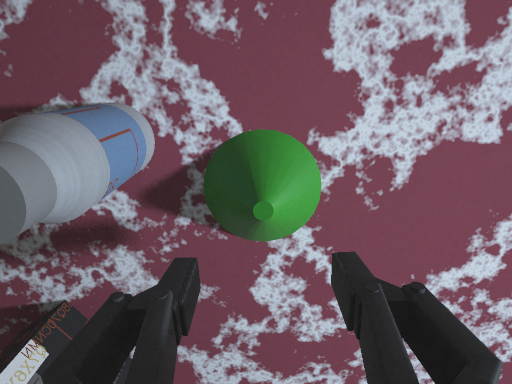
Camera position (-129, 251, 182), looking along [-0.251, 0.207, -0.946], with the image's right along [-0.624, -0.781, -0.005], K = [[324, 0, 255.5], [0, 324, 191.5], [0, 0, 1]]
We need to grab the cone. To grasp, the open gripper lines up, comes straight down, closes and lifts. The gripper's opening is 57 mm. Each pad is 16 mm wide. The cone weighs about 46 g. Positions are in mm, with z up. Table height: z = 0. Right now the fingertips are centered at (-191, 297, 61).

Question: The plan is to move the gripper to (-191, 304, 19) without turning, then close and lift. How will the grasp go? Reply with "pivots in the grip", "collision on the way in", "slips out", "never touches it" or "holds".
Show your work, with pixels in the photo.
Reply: Open fingertips: (203, 237) and (305, 233)
Their height above the table: 19 mm
Way in: clear.
The fingers overlap it by 6 mm from their tips.
They meet a corner or a slope.
That's too steep for friction to hold.
Answer: slips out

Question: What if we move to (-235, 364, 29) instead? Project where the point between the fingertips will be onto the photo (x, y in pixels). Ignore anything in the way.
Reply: (221, 350)

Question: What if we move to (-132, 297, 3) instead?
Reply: (197, 141)
